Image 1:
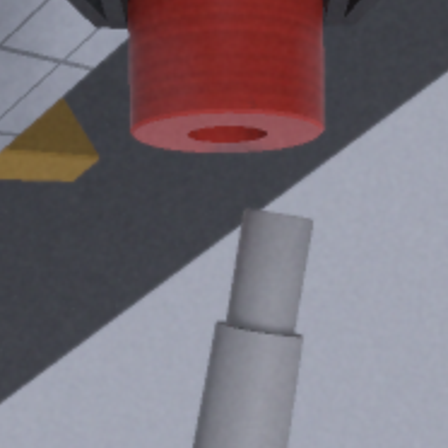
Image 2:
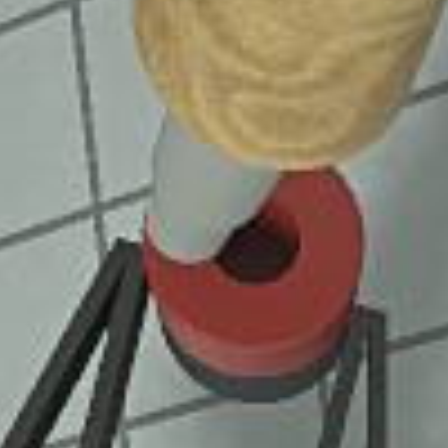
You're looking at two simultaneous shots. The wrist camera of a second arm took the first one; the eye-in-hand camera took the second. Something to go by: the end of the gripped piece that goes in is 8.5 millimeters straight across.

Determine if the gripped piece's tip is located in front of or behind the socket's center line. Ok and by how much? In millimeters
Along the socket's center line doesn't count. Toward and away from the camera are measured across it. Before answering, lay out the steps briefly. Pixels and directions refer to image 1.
Image 1: tip at (279, 214), socket at (227, 134)
Image 2: tip at (186, 221), socket at (254, 238)
Let g be the gap along the axis, d the offset away from image 1's camera, and s the offset to the right in image 1
s ≈ 6.1 mm
In image 1 it looks 9.1 mm out along the axis: 0.98 g + 0.2 d = 9.1
In image 2 it looks 1.7 mm out along the axis: 0.26 g + 0.93 d + 0.25 s = 1.7
Solving: g = 9.8 mm, d = -2.6 mm
Final answer: in front, 2.6 mm
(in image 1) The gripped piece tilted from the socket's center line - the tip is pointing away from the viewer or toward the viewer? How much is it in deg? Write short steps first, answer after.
If it were straight, the gripped piece would be seen about 82° from end-on
It's seen about 88° from end-on
Its tail end leans 88 - 82 = 6° away from the viewer, so its tip points toward the viewer
Final answer: toward, 6°
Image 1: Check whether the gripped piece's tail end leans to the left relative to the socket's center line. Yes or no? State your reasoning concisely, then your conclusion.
Tip at (279, 214)
20 mm back along its center line: (251, 379)
If it were straight, that would be at (280, 382)
The difference has a component of 28.9 px to the left
At about 8.18 px/mm, that's 28.9 / 8.18 = 3.5 mm
Its tail end leans asin(3.5 / 20) = 10° that way, so its tip points to the right
Final answer: yes
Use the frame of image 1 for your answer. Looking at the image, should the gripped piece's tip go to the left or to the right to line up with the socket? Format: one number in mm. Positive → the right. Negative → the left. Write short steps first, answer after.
Tip at (279, 214), socket at (227, 134)
Gap along the axis ≈ 9.8 mm
Pushed straight in, it lands at (278, 129)
Its miss has a component of 51.0 px to the right
Scale that way ≈ 8.35 px/mm
Offset = 51.0 / 8.35 = 6.1 mm
Final answer: -6.1
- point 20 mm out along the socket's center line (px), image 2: (251, 182)
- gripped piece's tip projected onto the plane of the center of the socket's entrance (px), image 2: (191, 248)
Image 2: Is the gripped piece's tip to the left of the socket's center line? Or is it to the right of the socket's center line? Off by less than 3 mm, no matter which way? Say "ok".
left
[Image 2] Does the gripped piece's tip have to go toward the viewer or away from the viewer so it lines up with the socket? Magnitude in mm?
away, 0.5 mm
